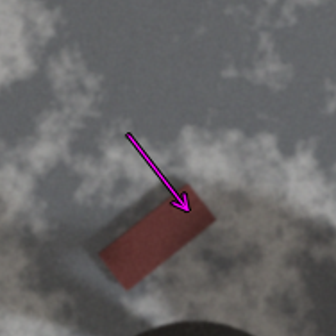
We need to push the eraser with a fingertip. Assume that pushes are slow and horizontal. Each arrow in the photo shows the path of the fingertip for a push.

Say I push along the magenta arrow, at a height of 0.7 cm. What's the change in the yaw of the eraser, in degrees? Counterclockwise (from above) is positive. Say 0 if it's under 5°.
-23
